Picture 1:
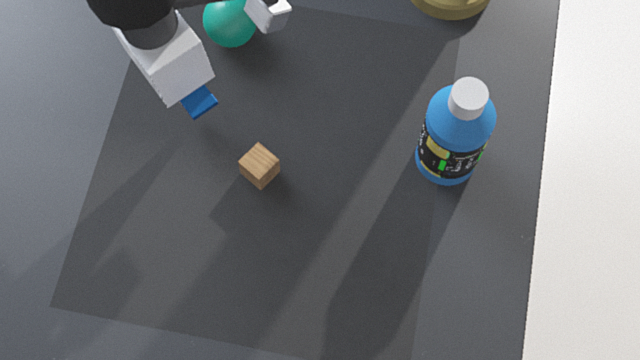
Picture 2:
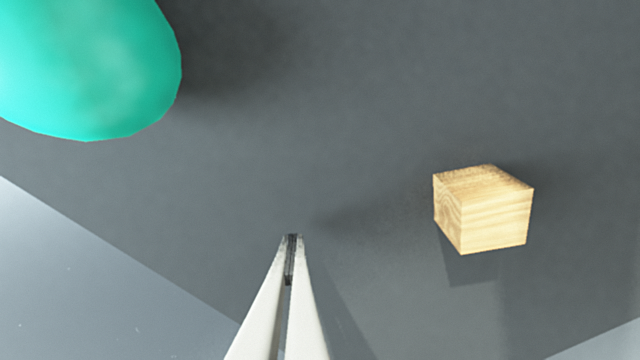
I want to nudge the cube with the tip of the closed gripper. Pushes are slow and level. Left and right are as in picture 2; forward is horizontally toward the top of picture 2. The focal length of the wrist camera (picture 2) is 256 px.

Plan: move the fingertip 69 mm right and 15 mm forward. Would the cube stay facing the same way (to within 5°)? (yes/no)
yes

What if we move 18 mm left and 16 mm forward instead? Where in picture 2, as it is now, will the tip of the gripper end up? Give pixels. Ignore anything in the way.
[248, 207]

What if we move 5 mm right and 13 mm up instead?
[304, 257]

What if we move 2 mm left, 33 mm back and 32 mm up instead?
[286, 357]

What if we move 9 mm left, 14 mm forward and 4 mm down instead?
[273, 208]
